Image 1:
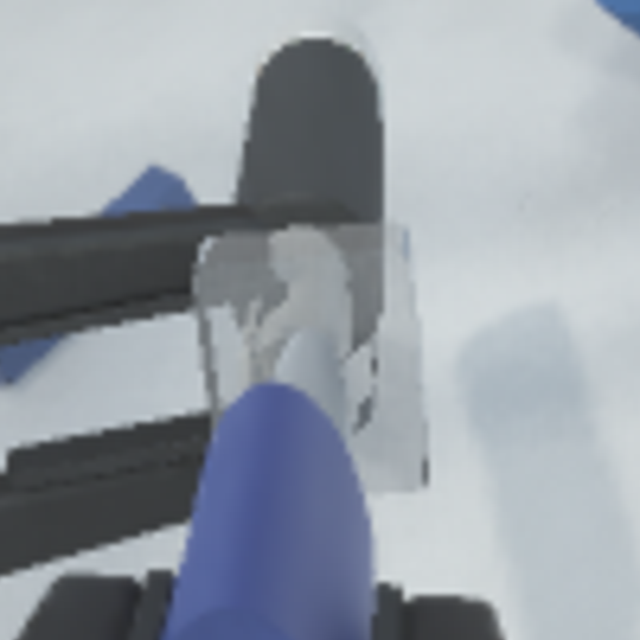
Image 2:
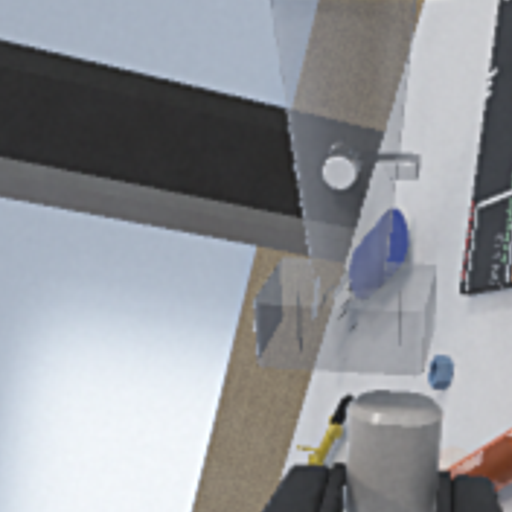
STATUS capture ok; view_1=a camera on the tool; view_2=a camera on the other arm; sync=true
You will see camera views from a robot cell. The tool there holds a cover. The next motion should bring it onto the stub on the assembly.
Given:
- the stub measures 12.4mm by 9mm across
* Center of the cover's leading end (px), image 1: [317, 346]
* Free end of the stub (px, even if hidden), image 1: [293, 394]
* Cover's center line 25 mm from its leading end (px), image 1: [301, 454]
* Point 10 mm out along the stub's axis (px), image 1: [289, 440]
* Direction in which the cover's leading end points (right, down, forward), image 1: [0.01, -0.35, 0.94]
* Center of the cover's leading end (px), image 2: [350, 345]
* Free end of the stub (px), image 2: [396, 402]
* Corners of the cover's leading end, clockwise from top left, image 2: [285, 316], [436, 324], [423, 377], [255, 368]
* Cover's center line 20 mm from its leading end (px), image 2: [347, 193]
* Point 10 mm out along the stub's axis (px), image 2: [400, 330]
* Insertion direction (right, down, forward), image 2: [-0.08, 0.90, 0.44]
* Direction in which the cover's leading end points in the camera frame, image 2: [-0.03, 0.89, 0.45]
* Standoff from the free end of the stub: 6.1 mm
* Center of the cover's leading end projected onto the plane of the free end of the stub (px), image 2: [348, 388]
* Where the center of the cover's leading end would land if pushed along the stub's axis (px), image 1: [318, 320]
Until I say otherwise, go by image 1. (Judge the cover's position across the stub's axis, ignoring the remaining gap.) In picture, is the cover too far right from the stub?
Yes
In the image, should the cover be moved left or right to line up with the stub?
Left
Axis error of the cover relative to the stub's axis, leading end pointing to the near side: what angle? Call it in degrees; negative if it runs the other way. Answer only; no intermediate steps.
-3
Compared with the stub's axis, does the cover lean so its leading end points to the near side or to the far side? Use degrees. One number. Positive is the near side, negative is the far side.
-3
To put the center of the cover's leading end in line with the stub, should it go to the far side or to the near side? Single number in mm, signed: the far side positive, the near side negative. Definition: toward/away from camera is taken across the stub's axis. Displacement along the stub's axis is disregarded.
7.0
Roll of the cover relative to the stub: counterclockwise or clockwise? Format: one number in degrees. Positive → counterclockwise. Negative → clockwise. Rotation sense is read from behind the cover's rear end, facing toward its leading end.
-4
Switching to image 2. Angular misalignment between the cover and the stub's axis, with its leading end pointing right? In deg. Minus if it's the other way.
3
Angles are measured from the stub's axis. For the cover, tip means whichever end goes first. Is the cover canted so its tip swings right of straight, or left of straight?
Right
